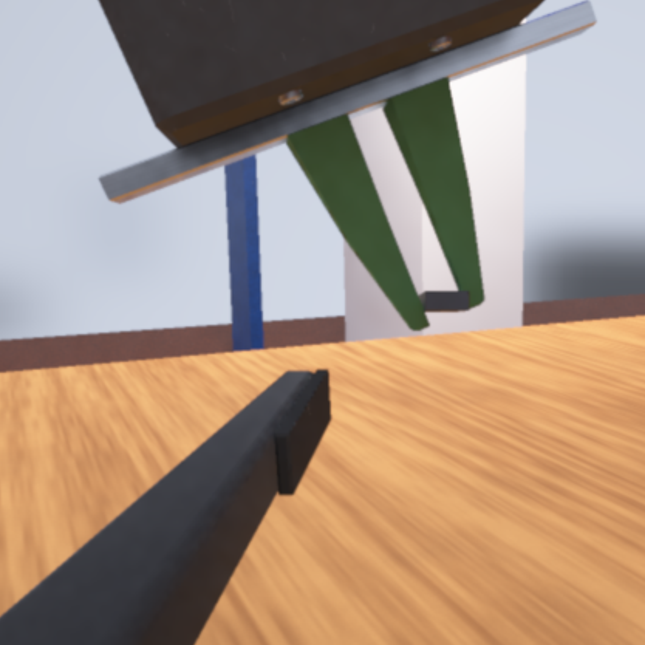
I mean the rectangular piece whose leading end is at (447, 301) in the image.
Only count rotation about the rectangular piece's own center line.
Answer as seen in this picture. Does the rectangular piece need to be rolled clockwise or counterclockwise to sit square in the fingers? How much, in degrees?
22 deg counterclockwise

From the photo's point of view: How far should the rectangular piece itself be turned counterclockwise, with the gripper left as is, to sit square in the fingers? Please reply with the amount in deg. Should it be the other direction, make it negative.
22

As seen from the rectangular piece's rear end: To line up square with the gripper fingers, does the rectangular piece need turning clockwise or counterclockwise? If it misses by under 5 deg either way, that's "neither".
Clockwise

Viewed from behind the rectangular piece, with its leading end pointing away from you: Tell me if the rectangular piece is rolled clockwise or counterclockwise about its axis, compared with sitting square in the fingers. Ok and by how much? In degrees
22 deg counterclockwise
